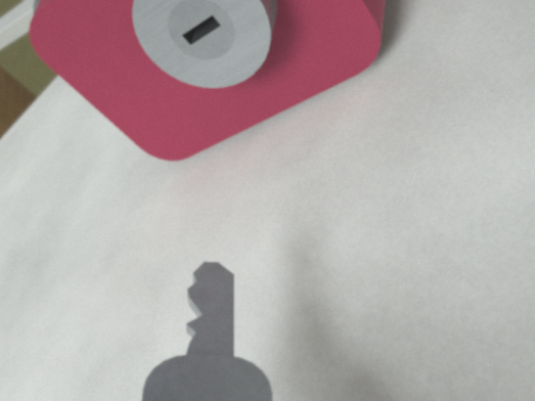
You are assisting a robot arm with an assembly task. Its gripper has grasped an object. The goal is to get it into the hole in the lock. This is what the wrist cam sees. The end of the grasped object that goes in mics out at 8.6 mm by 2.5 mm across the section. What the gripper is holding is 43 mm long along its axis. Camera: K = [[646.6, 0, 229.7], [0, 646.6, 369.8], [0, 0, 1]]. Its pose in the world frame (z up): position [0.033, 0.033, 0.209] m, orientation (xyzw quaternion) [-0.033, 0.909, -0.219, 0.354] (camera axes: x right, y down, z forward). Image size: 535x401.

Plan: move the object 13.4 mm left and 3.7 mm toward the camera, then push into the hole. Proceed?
No. Tilt the object's tail end 7° left and 13° away from the camera, pivoting on its tip. Roll it 41° counterclockwise, as seen from its tail end. Then make that move, and push it straight in.

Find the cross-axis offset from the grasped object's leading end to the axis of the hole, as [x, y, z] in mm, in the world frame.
[5.3, 0.3, 12.8]

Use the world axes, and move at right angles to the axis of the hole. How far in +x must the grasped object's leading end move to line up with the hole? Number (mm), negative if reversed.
5.3

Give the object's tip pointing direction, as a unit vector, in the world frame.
[0.30, -0.95, -0.03]
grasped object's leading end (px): (210, 266)
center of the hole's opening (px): (201, 30)
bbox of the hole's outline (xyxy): [181, 14, 221, 45]
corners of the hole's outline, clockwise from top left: (181, 35), (212, 14), (221, 25), (190, 45)
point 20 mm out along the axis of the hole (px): (182, 97)
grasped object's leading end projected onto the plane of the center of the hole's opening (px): (256, 63)
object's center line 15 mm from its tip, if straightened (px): (195, 336)
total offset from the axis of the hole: 13.9 mm
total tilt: 14°
